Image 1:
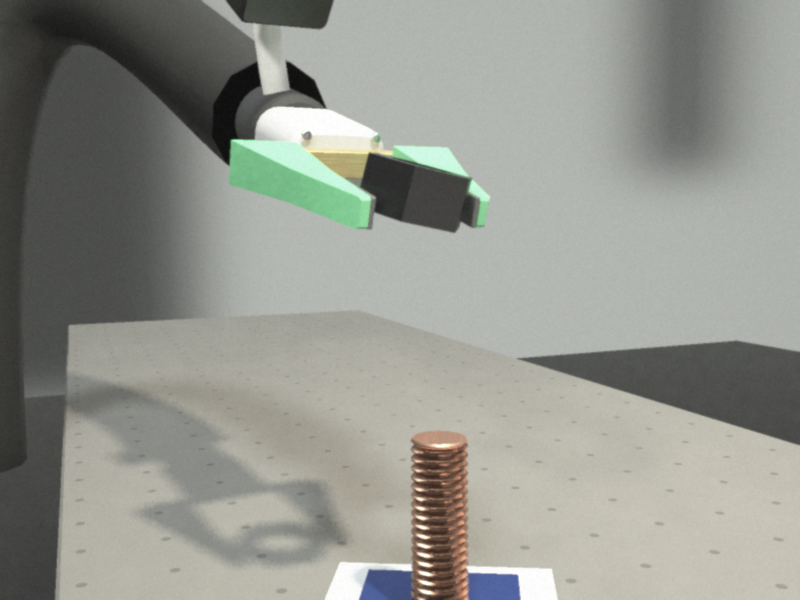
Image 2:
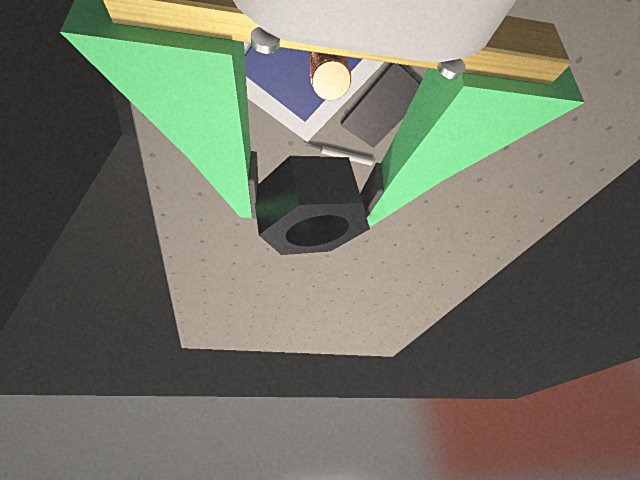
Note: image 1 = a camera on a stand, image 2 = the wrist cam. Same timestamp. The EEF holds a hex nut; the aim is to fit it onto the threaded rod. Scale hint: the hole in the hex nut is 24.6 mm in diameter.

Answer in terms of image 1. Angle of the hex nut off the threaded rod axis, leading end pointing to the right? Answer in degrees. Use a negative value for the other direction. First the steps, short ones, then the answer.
Leading end at (408, 217)
20 mm back along its center line: (421, 166)
If it were straight, that would be at (408, 164)
The difference has a component of 13.7 px to the right
At about 2.64 px/mm, that's 13.7 / 2.64 = 5.2 mm
Its tail end leans asin(5.2 / 20) = 15° that way, so its leading end points to the left
=> -15

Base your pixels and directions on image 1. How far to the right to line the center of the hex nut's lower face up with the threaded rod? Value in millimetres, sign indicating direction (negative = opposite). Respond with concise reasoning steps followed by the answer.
Leading end at (408, 217), threaded rod at (439, 437)
Gap along the axis ≈ 89.1 mm
Pushed straight on, it lands at (410, 445)
Its miss has a component of 28.6 px to the left
Scale that way ≈ 2.5 px/mm
Offset = 28.6 / 2.5 = 11.4 mm
=> +11.4

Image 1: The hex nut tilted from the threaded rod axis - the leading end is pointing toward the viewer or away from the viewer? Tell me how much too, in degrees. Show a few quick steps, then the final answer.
If it were straight, the hex nut would be seen about 90° from end-on
It's seen about 84° from end-on
Its tail end leans 90 - 84 = 6° toward the viewer, so its leading end points away from the viewer
=> away, 6°

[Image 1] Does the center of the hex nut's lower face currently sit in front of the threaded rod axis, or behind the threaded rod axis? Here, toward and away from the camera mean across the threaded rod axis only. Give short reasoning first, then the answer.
Image 1: leading end at (408, 217), threaded rod at (439, 437)
Image 2: leading end at (308, 188), threaded rod at (331, 81)
Let g be the gap along the axis, d the offset away from image 1's camera, and s the offset to the right in image 1
s ≈ -11.5 mm
In image 1 it looks 83.0 mm out along the axis: 0.97 g + 0.26 d = 83.0
In image 2 it looks -16.1 mm across the axis (right is positive): 0.75 d + 0.66 s = -16.1
Solving: g = 88.6 mm, d = -11.3 mm
=> in front
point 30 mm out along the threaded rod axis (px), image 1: (438, 364)
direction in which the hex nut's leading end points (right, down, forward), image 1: [-0.25, 0.95, 0.20]
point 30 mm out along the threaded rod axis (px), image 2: (335, 108)
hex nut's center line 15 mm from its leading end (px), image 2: (315, 219)
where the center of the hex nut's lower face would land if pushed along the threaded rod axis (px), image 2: (304, 85)

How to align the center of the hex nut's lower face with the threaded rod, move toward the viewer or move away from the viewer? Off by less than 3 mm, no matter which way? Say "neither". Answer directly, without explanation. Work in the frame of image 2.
neither
